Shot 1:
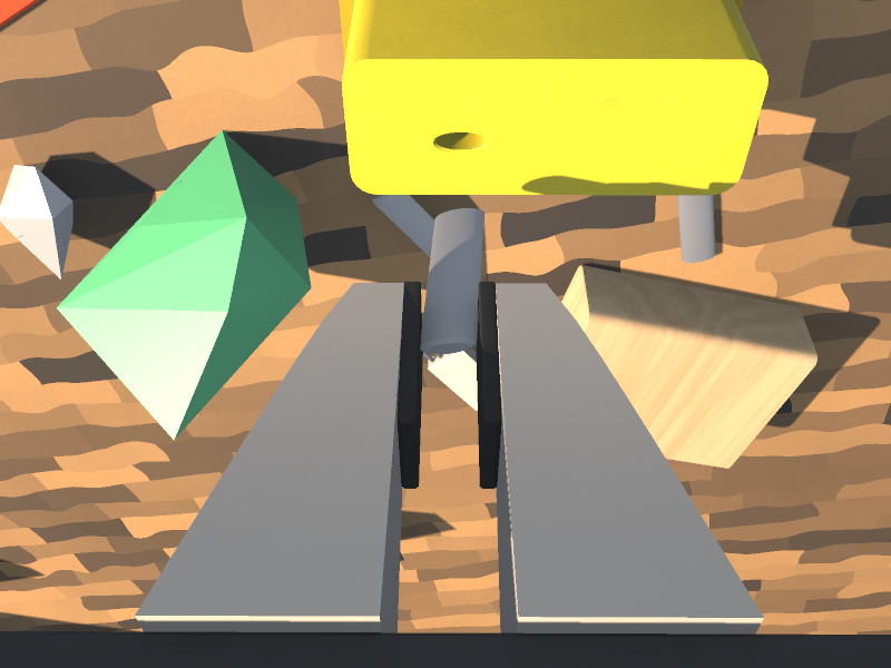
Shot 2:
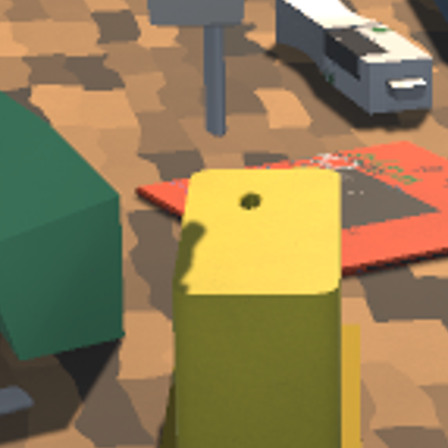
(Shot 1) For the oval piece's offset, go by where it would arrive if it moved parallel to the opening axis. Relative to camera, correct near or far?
Near
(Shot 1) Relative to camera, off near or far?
Far
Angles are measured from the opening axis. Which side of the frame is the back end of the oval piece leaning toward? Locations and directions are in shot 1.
Left
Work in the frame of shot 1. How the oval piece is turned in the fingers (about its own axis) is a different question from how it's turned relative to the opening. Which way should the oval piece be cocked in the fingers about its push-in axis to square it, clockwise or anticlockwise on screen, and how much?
clockwise, 14°
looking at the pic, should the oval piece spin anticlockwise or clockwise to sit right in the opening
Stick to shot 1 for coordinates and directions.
clockwise
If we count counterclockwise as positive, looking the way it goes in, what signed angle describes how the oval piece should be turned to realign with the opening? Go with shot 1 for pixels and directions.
-14°
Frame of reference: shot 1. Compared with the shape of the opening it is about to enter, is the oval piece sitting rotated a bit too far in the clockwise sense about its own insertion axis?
No
